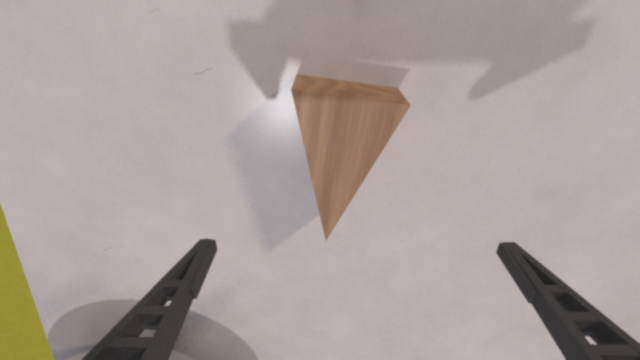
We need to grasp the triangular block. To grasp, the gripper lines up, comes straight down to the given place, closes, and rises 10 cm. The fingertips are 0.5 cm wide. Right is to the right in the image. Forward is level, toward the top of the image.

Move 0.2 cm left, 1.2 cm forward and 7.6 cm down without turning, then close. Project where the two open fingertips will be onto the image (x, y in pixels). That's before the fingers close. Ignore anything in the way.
(252, 127) and (432, 127)

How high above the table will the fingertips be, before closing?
0.9 cm

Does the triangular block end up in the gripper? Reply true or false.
true

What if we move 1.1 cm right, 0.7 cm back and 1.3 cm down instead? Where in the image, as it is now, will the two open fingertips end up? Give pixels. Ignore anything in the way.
(259, 235) and (506, 237)

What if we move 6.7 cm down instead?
(255, 155) and (437, 156)
